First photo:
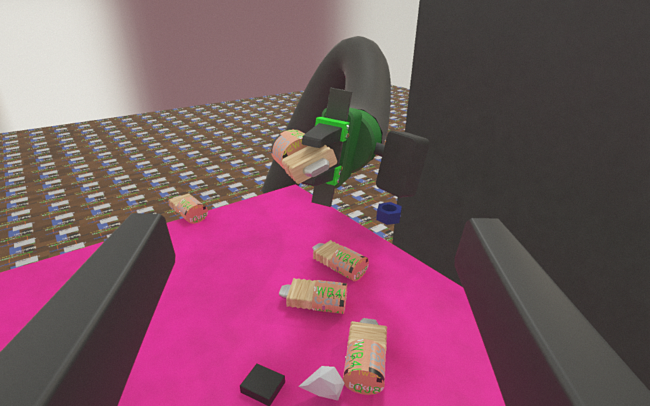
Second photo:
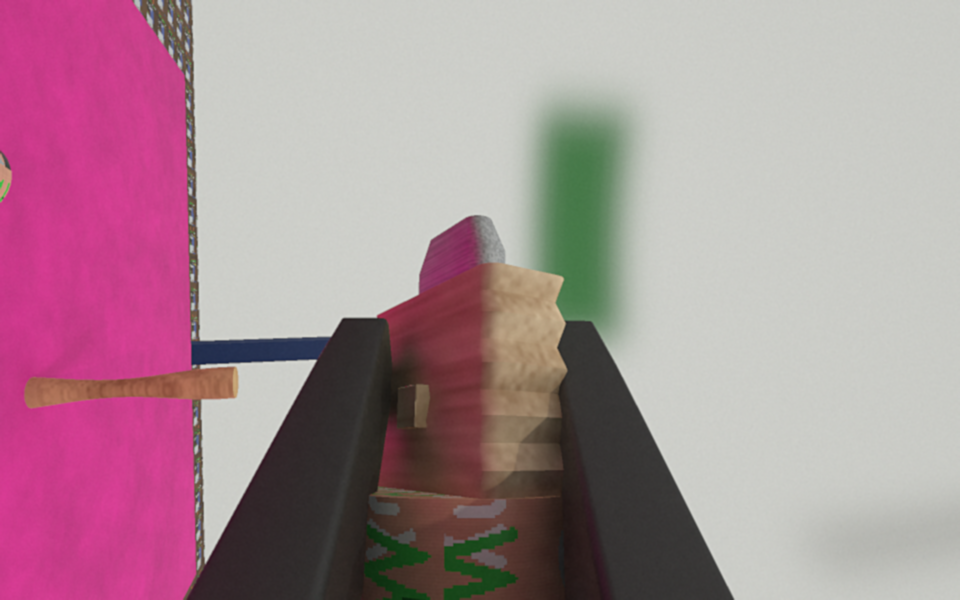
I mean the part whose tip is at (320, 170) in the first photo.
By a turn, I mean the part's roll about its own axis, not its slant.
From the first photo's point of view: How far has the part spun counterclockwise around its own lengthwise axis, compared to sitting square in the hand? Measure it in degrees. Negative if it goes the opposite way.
31.9

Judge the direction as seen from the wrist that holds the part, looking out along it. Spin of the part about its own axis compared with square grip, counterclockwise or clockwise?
Clockwise
